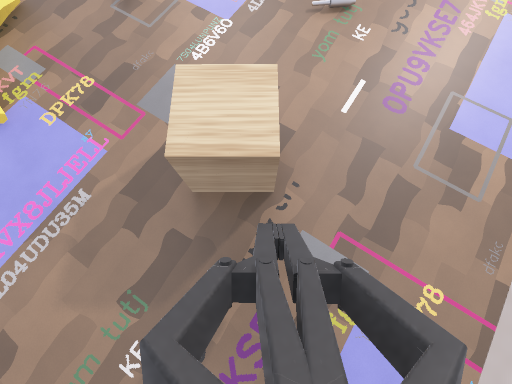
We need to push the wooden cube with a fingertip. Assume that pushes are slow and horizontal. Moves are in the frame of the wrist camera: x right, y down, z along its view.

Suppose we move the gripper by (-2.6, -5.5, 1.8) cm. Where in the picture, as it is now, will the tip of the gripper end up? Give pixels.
(234, 145)

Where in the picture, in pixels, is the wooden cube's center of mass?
(230, 135)

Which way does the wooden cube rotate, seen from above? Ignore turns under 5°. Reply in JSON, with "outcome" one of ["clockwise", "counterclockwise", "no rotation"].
{"outcome": "no rotation"}

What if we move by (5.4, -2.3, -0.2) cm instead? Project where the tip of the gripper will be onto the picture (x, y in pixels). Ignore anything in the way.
(370, 193)

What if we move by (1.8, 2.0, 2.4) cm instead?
(299, 257)

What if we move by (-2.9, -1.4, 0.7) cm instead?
(228, 209)
